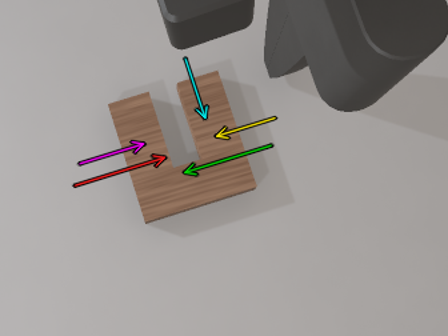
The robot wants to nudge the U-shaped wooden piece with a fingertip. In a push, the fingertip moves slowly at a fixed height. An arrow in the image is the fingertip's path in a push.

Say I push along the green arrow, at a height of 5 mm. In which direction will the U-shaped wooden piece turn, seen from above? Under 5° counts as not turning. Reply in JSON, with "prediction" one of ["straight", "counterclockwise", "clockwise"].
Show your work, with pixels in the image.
The push goes from (271, 145) to (184, 172).
In the image, it goes mostly left.
The center of mass is at (182, 151).
The push's line passes below the center of mass.
Pushing left, below the center of mass, turns it clockwise.
Answer: {"prediction": "clockwise"}
